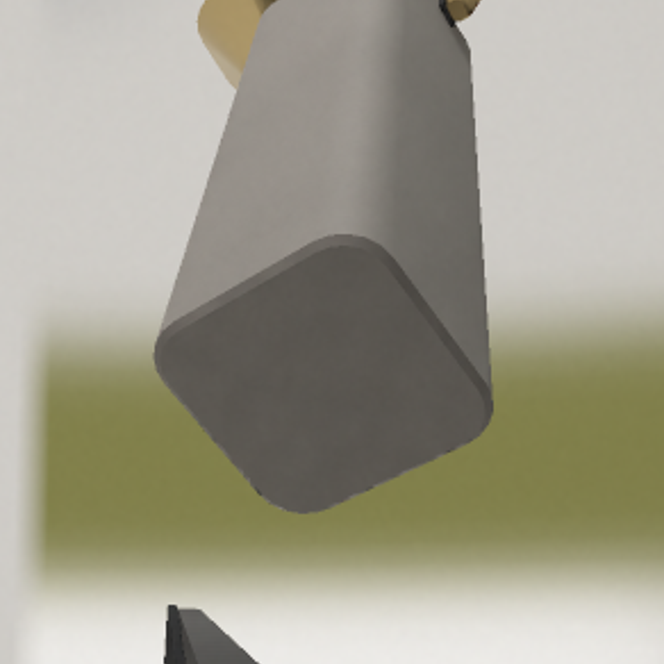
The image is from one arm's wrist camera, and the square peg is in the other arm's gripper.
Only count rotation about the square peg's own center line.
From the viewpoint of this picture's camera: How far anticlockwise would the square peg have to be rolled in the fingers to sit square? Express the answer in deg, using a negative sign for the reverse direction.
-4.0
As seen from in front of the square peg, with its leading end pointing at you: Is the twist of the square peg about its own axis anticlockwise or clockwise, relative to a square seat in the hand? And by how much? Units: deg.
4.0 deg anticlockwise
